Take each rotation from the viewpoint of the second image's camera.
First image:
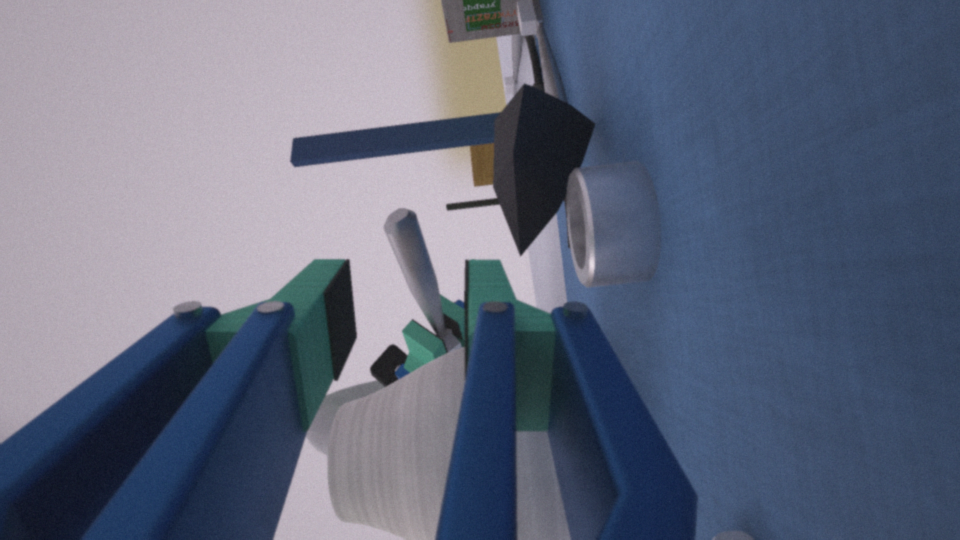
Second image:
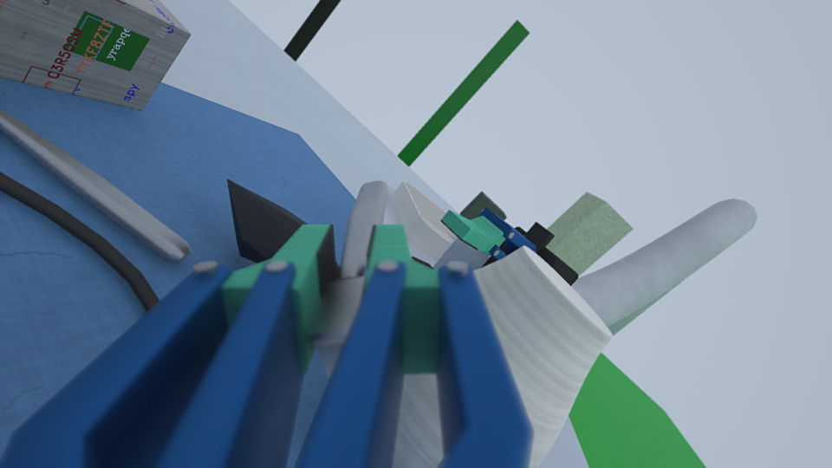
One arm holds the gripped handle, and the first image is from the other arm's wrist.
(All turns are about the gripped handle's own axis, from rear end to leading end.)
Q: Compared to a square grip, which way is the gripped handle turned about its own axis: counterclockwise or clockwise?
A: counterclockwise
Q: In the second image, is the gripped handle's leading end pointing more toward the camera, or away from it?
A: away
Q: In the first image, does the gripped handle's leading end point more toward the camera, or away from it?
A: toward
